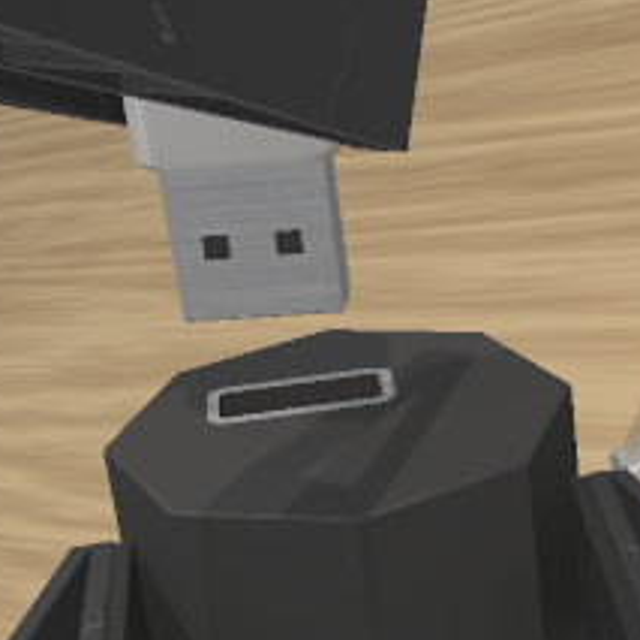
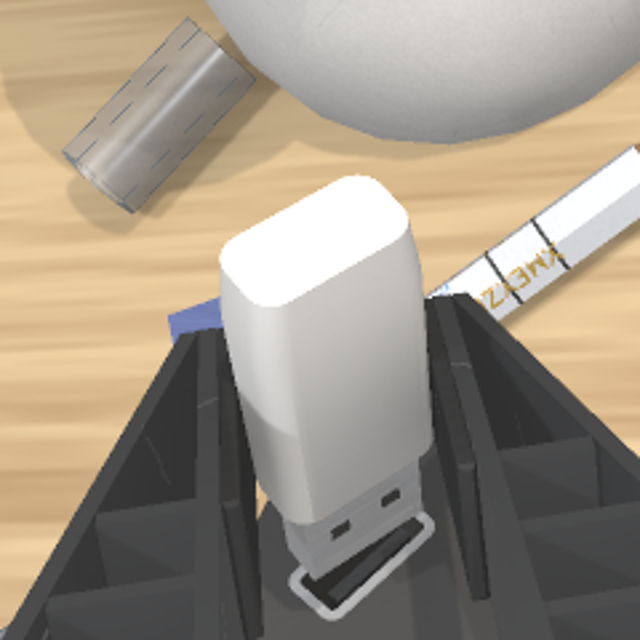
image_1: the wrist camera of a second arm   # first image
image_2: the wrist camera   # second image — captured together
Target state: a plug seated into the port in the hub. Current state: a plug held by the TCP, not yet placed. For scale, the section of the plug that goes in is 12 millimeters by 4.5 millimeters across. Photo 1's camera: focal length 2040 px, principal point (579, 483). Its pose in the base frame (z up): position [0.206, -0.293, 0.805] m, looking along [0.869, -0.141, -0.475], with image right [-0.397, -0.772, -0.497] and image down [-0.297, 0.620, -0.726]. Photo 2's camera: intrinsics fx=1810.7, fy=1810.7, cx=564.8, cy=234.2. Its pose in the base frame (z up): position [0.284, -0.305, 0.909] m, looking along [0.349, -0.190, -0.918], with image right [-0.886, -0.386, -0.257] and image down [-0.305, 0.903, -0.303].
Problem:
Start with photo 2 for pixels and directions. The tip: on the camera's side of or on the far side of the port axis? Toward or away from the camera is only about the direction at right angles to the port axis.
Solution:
camera's side

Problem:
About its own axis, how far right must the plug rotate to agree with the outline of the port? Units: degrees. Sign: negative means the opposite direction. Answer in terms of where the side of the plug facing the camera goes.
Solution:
10

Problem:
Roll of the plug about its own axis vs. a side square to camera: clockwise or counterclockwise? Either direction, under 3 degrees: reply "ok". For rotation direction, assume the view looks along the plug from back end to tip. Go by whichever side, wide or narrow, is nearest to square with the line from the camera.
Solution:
counterclockwise

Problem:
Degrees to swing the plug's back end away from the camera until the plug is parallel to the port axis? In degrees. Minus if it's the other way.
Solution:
0

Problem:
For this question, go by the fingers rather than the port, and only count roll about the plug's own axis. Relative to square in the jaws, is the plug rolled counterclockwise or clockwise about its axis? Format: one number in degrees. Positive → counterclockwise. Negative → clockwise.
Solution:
27

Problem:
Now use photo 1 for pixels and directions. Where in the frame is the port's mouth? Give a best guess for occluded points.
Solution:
(300, 395)

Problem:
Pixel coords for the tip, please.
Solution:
(268, 307)

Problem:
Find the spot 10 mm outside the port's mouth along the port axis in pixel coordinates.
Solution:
(282, 272)

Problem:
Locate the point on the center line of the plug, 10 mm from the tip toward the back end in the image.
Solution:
(248, 177)

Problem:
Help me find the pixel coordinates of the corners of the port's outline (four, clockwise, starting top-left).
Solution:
(219, 394), (378, 372), (383, 397), (219, 419)

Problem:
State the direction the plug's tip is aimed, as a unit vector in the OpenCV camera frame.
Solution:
[0.08, 0.89, 0.45]

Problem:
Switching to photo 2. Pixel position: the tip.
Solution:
(356, 528)

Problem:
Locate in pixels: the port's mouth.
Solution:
(362, 553)

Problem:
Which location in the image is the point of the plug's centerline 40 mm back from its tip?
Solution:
(317, 255)

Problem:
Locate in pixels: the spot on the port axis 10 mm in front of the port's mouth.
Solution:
(355, 499)

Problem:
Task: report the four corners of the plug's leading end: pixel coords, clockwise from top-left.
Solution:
(287, 547), (395, 477), (424, 510), (314, 582)

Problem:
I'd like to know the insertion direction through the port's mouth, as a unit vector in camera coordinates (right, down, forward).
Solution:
[-0.02, 0.63, 0.77]

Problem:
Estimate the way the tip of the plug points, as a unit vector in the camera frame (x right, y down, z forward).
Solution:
[-0.02, 0.63, 0.77]

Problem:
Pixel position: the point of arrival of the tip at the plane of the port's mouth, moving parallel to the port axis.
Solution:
(362, 571)

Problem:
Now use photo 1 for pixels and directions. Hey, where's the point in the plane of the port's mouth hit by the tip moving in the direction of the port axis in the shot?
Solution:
(283, 404)
